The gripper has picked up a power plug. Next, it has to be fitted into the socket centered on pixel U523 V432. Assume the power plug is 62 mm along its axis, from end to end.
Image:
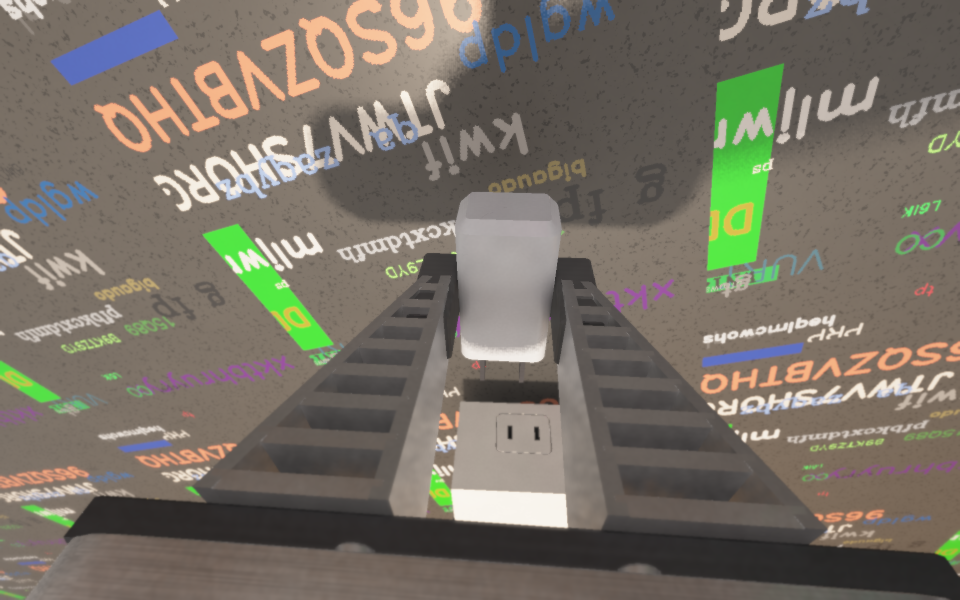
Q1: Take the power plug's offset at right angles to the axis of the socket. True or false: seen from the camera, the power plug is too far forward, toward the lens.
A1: True

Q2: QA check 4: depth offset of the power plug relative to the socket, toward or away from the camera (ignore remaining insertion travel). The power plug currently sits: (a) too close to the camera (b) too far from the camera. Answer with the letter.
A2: a

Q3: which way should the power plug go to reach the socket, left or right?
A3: right

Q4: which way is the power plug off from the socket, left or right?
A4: left

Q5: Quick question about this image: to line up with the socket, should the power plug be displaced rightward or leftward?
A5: It should be displaced rightward.
